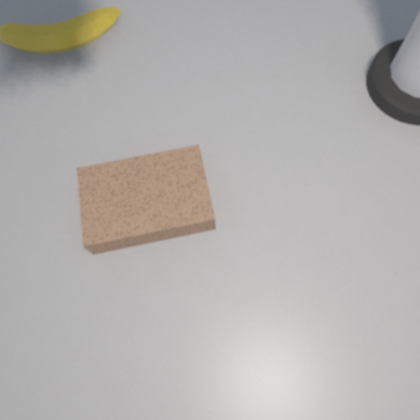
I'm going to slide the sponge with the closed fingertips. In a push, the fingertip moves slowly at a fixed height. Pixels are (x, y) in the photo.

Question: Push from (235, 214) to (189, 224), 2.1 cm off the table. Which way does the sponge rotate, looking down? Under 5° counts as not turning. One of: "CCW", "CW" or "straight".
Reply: CW
